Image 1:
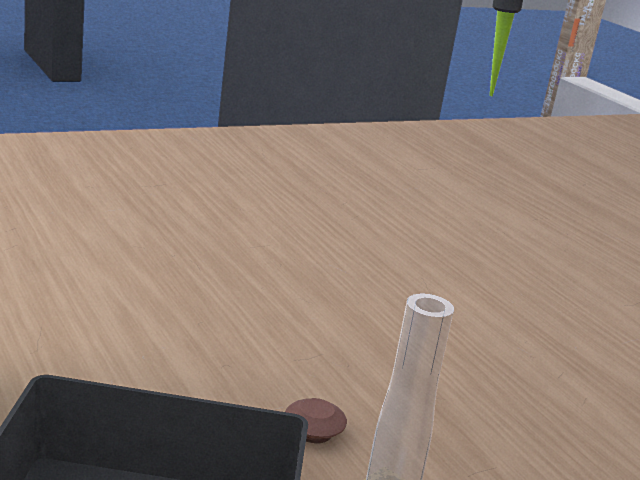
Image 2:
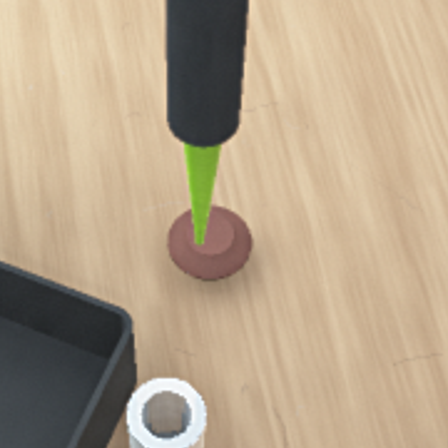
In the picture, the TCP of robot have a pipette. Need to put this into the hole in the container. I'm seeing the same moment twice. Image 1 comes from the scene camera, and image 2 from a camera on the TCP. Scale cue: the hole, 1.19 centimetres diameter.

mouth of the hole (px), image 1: [430, 305]
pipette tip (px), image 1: [491, 95]
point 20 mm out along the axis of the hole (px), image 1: [440, 259]
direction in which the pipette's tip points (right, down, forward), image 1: [-0.11, 0.93, 0.35]
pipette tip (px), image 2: [199, 241]
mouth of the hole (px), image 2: [166, 414]
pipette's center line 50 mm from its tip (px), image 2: [206, 16]
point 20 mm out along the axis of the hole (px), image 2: [165, 383]
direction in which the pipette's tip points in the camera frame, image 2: [0.00, 0.54, 0.84]
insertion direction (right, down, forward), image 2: [0.00, 0.49, 0.87]
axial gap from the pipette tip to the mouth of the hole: 85.3 mm
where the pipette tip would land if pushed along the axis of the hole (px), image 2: [191, 420]
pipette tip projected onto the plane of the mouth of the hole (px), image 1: [445, 306]
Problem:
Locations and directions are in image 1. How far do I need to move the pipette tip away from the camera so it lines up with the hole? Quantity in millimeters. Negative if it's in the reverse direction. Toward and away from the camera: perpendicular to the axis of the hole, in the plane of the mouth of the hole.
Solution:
-1.9
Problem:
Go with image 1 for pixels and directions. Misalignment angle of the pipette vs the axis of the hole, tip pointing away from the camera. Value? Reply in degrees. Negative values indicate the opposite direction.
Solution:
-3
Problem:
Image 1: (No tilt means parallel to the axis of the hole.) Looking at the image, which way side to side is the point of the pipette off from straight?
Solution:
Right
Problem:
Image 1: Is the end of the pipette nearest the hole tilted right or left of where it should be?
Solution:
right
